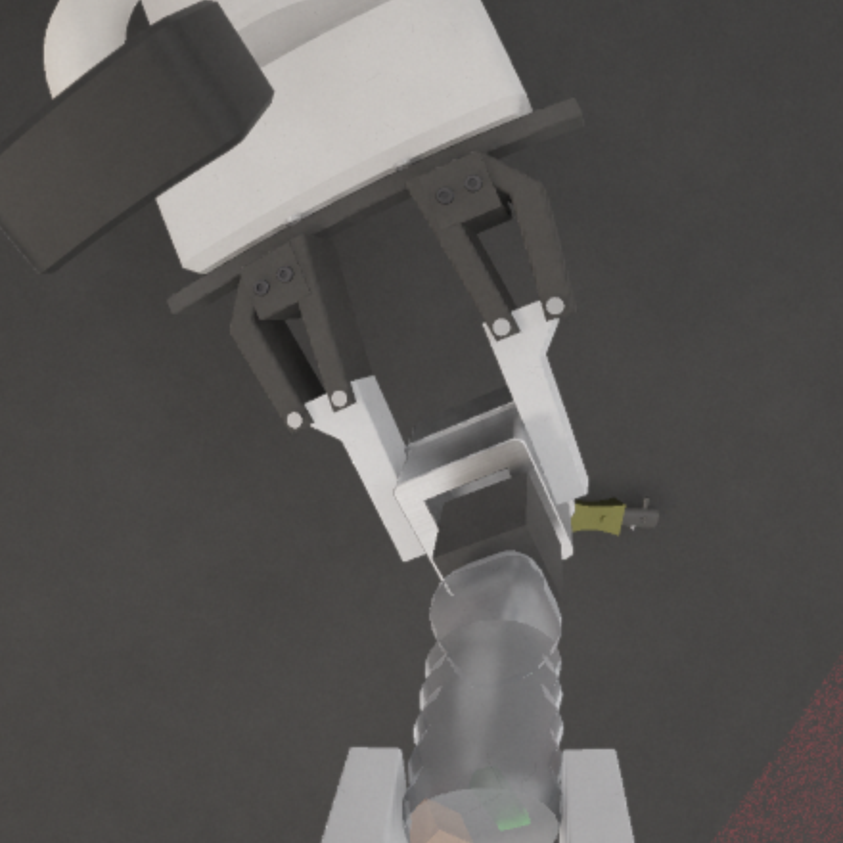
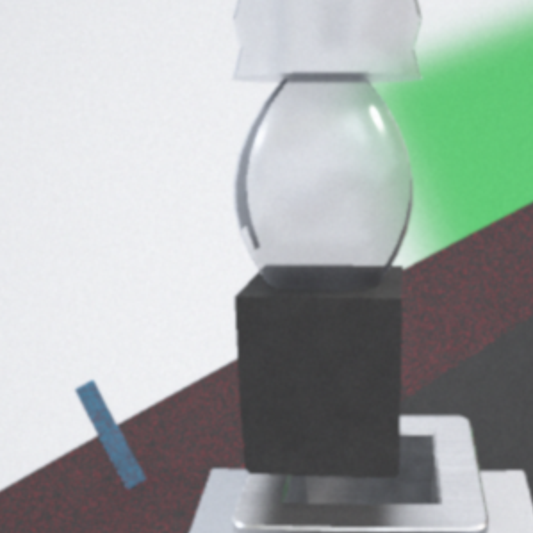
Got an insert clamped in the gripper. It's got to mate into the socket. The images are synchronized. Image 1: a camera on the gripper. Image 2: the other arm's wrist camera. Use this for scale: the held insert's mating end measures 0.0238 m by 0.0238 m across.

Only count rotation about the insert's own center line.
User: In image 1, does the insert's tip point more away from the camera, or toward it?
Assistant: away
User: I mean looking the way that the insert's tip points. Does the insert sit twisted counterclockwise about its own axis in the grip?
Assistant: yes
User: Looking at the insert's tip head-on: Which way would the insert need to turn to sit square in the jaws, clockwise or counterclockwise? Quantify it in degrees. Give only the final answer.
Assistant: counterclockwise, 23.0°
